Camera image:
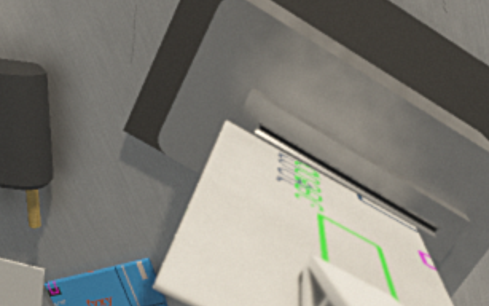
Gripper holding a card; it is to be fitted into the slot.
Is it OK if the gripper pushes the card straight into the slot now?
No. Tilt the card's tail end 2.6° left, pivoting on its tip. Shift the card 0.67 cm right and 0.44 cm to the far side. Then slide it straight in.
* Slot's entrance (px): (350, 181)
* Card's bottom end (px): (323, 177)
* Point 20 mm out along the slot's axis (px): (354, 205)
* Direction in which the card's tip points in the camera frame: [0.00, -0.47, 0.88]
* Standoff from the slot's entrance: 0.99 cm
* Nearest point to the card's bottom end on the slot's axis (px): (352, 192)
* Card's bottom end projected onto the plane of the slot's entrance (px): (323, 166)
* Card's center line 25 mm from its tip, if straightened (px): (323, 209)
